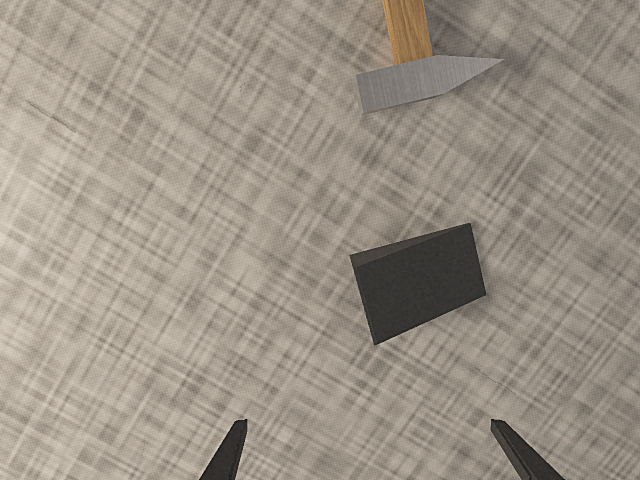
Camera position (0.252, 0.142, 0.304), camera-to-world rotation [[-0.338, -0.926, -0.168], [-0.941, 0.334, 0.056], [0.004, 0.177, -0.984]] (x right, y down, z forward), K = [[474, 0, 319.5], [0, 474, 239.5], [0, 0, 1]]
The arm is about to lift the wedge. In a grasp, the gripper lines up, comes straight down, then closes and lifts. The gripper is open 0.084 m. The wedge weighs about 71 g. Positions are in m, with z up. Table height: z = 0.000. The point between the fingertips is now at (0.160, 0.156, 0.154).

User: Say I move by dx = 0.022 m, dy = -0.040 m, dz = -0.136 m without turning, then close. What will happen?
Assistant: It slips out of the fingers as they lift.

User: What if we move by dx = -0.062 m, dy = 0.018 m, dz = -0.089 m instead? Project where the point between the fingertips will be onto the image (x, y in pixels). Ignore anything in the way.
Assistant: (357, 441)
